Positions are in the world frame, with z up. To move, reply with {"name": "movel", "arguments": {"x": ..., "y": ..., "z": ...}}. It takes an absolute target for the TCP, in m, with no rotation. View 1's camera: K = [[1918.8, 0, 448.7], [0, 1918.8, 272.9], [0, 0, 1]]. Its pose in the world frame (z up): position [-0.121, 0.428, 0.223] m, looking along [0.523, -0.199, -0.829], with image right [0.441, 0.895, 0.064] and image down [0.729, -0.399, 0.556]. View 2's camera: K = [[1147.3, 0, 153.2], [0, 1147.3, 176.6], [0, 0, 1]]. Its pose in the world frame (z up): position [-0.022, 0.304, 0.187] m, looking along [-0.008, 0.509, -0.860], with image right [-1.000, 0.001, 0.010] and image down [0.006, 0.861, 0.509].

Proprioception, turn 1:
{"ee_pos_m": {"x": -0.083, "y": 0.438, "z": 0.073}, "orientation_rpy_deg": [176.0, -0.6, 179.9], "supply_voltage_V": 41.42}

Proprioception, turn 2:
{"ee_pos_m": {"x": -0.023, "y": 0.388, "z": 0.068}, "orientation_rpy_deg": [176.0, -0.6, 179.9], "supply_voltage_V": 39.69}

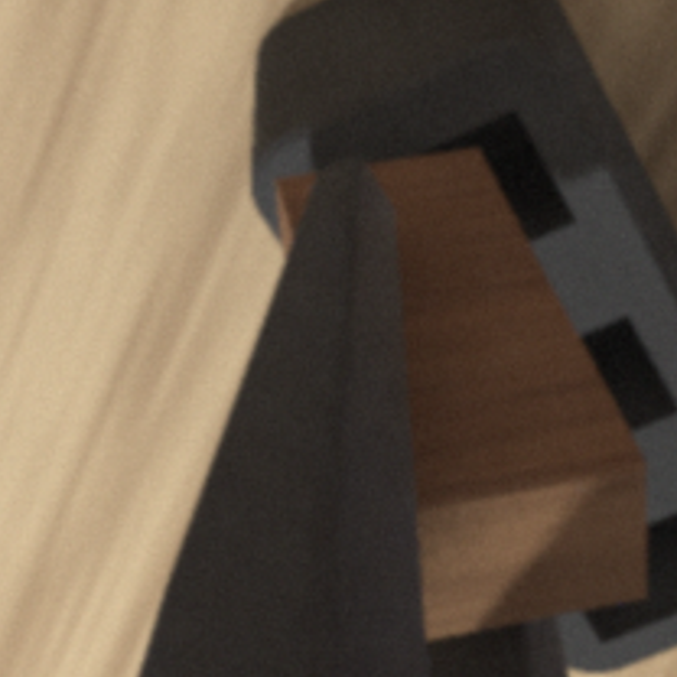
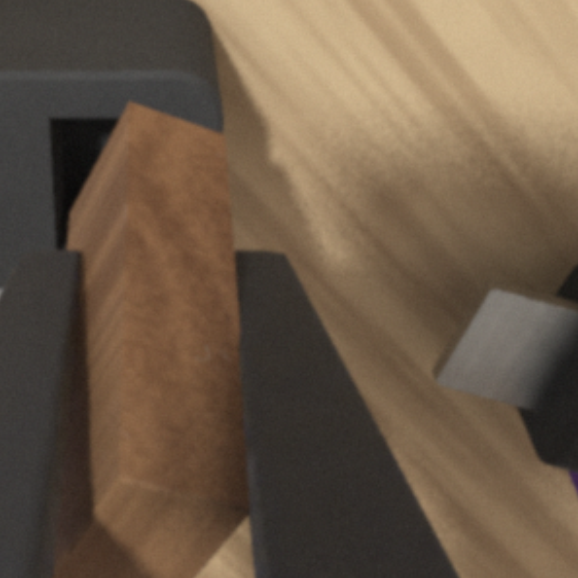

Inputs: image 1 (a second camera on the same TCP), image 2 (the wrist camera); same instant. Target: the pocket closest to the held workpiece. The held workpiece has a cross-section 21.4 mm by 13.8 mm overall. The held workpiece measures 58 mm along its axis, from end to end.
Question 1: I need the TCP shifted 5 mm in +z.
{"name": "movel", "arguments": {"x": -0.023, "y": 0.388, "z": 0.073}}

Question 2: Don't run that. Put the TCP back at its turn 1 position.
{"name": "movel", "arguments": {"x": -0.083, "y": 0.438, "z": 0.073}}

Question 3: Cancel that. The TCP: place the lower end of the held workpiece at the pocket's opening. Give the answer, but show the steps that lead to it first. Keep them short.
Now at {"x": -0.023, "y": 0.388, "z": 0.068}
Move by {"x": 0.005, "y": 0.006, "z": -0.005}
x: -0.023 + 0.005 = -0.018
y: 0.388 + 0.006 = 0.394
z: 0.068 - 0.005 = 0.063
So: {"name": "movel", "arguments": {"x": -0.018, "y": 0.394, "z": 0.063}}

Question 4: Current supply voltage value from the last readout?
39.69 V
